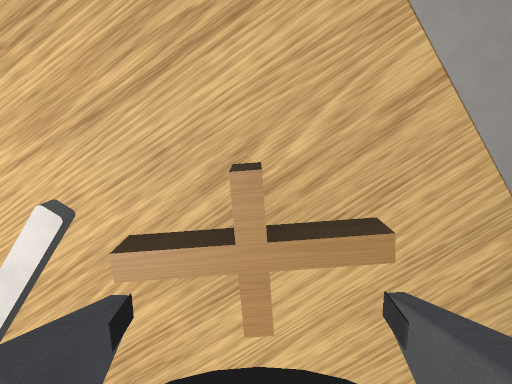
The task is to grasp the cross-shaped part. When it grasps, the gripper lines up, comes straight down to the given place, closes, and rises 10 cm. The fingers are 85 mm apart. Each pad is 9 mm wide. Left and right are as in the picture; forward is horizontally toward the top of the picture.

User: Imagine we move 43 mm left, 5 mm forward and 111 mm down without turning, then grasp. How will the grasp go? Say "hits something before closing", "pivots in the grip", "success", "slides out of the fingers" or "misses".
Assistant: hits something before closing

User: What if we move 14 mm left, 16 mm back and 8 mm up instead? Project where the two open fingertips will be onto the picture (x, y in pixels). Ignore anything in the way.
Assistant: (86, 362) and (346, 360)
